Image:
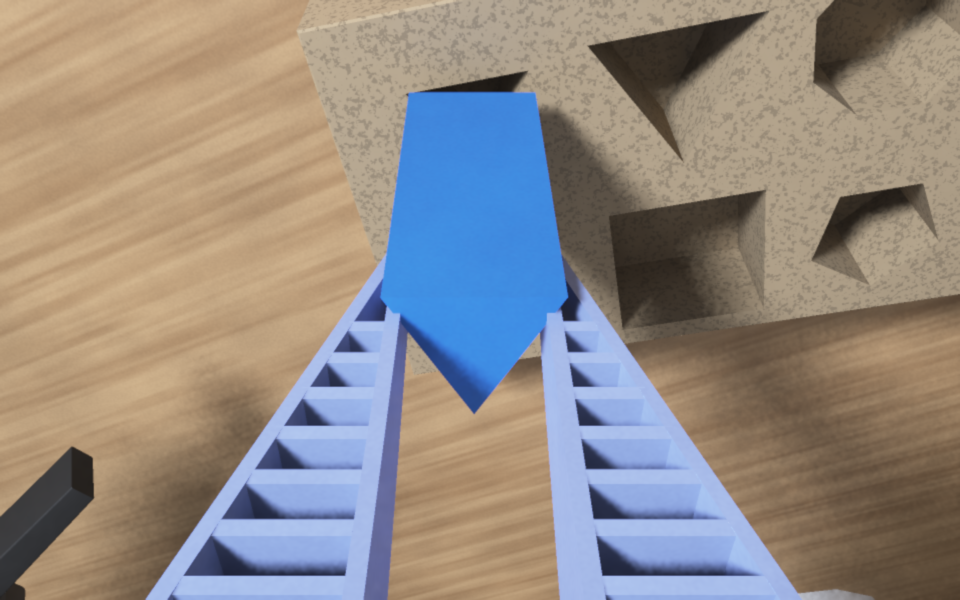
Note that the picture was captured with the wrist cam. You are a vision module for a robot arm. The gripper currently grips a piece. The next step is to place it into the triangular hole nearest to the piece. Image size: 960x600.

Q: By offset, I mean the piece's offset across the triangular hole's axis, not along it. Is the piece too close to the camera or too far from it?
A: Too close
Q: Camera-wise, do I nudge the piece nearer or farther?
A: farther
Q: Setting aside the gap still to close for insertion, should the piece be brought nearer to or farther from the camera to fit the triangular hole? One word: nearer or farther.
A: farther
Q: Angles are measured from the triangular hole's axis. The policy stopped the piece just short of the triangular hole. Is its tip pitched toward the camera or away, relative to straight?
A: Its tip is pitched away from the camera.
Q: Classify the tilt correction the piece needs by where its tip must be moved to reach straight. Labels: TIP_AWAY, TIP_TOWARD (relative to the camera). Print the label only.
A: TIP_TOWARD
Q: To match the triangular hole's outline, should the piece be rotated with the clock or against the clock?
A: against
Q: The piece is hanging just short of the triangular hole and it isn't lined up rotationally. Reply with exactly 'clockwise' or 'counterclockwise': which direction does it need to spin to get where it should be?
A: counterclockwise
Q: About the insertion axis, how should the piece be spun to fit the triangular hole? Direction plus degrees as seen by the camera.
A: CCW 11°
